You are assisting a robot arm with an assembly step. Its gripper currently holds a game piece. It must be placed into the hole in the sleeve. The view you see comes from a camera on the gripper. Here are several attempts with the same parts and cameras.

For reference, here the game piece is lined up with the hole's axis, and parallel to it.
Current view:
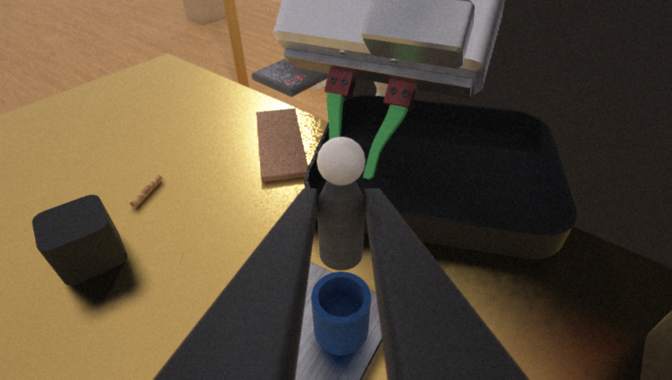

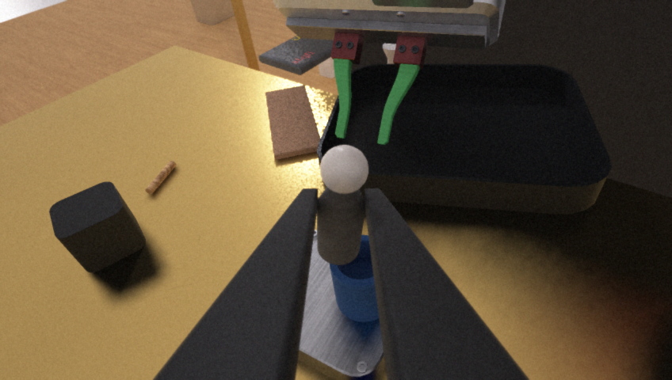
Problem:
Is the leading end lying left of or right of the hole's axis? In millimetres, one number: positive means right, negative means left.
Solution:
-8.6

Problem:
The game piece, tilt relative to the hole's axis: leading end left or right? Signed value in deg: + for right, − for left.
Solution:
-7

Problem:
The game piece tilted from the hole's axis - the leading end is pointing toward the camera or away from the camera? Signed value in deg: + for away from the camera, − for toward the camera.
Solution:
8

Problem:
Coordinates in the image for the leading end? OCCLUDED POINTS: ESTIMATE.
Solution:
(338, 246)
